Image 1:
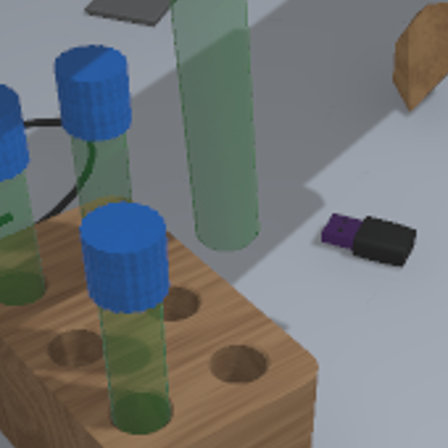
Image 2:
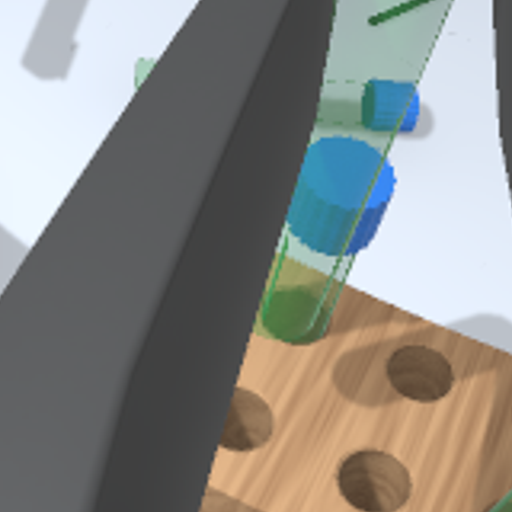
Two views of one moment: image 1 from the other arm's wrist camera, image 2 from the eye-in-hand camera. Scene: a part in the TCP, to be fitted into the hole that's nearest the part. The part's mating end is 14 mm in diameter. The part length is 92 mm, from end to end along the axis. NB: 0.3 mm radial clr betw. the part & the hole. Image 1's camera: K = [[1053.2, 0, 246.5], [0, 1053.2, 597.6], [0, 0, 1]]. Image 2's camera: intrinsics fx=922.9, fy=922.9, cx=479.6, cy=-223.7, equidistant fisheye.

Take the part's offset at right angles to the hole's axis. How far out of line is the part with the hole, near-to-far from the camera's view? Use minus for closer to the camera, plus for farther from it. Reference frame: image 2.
+3.3 mm
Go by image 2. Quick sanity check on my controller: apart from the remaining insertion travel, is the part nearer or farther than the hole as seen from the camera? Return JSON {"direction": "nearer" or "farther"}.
{"direction": "farther"}
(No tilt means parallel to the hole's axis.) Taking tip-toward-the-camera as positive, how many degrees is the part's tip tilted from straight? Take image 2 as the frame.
4 degrees
